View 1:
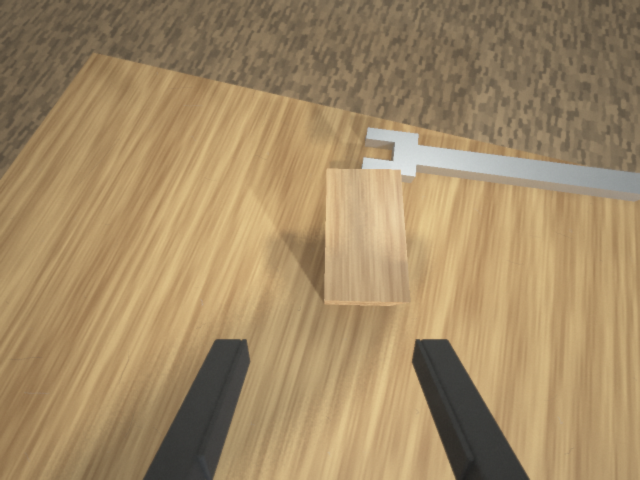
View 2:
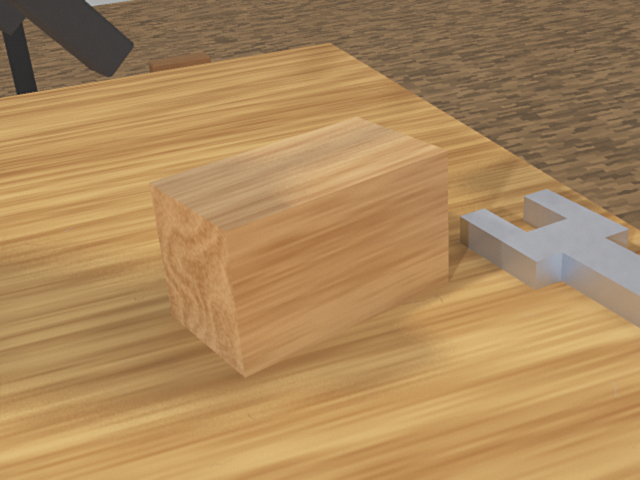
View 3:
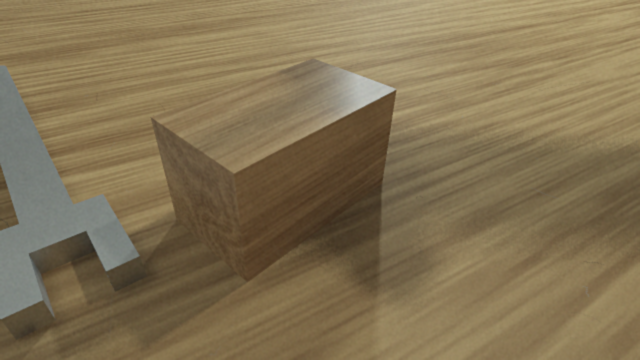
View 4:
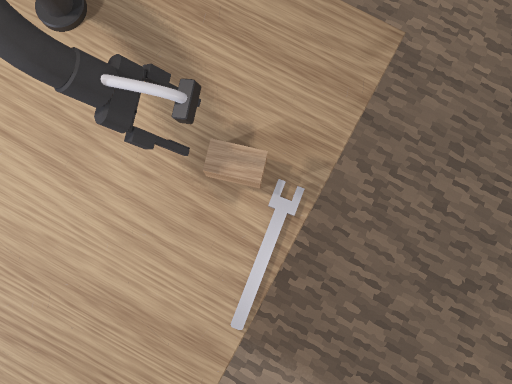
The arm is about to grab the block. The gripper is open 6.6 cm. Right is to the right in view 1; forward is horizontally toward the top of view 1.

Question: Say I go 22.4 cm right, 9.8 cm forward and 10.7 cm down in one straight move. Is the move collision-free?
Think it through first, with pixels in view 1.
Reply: Path of the gripper's tip: (330, 350) to (578, 216)
Height above the table: 11.7 cm to 1.0 cm
Nothing is in the way.
Answer: Yes.
